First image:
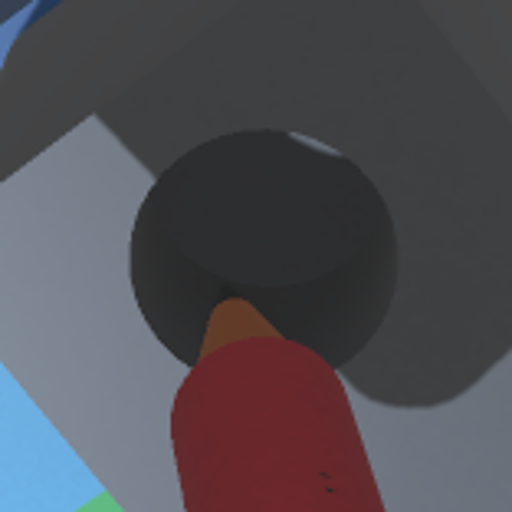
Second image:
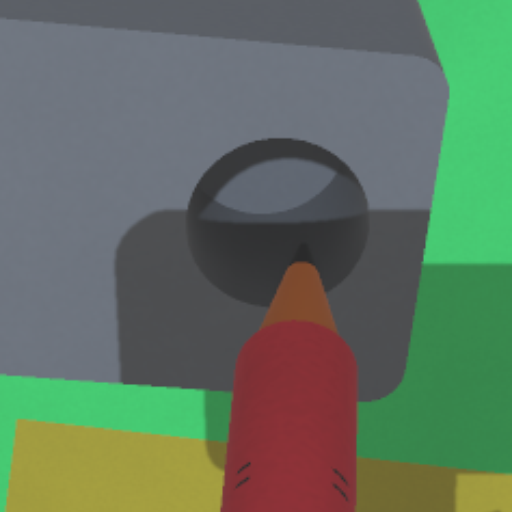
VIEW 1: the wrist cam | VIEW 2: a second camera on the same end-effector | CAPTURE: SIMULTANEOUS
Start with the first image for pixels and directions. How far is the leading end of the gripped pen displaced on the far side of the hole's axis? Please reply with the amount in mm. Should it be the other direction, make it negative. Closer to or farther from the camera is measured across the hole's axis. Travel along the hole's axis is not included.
-0.3

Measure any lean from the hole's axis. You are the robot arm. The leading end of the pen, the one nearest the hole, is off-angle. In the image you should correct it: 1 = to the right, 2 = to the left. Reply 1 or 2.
1

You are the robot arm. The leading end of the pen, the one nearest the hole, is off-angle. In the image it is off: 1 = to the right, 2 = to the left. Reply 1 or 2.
2

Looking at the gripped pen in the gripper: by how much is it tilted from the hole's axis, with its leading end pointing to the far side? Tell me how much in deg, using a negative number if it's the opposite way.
-1.3

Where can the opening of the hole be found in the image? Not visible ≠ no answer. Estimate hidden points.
(263, 260)

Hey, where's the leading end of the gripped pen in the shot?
(226, 292)

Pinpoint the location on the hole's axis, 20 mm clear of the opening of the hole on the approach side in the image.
(257, 366)

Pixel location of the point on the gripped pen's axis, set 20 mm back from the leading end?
(258, 416)

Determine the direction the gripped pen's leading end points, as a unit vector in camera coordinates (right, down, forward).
[-0.13, -0.31, 0.94]

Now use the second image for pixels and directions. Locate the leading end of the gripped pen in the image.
(303, 247)

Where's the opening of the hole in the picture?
(277, 224)

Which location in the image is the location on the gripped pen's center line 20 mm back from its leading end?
(296, 367)

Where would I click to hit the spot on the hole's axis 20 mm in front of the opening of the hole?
(293, 324)

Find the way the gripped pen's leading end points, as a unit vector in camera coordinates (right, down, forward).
[0.04, -0.53, 0.85]

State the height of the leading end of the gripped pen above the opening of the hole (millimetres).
7.7

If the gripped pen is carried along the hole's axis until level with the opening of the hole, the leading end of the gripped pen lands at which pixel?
(297, 211)

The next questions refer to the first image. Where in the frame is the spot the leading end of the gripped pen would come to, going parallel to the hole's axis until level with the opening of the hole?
(230, 254)

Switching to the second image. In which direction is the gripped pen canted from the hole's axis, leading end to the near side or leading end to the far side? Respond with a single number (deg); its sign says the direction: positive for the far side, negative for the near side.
-2.4

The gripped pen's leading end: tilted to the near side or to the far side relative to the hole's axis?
Near side
